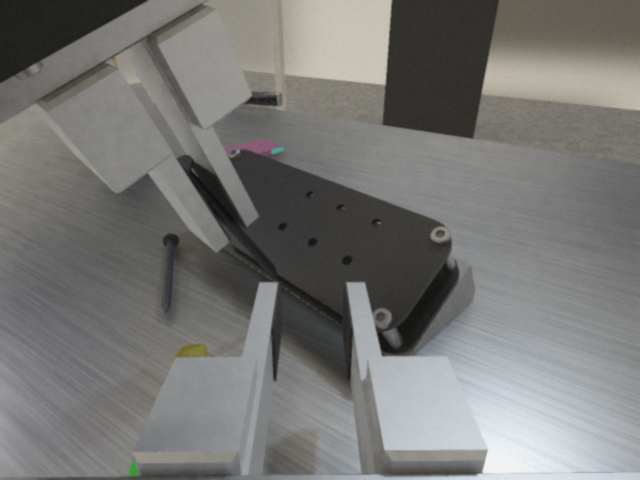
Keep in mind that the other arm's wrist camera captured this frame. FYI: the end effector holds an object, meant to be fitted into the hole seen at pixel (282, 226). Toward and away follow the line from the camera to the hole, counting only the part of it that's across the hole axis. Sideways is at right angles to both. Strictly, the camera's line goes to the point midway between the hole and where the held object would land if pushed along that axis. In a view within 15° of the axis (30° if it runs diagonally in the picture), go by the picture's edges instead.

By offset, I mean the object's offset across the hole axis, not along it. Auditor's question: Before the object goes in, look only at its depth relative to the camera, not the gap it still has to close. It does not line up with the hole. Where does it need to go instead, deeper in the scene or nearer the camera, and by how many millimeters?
Deeper in the scene, 23.1 mm

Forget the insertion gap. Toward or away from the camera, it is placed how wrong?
Too much toward the camera

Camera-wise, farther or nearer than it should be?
Nearer

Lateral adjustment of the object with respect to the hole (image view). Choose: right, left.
Right

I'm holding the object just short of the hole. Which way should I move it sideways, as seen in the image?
Right.
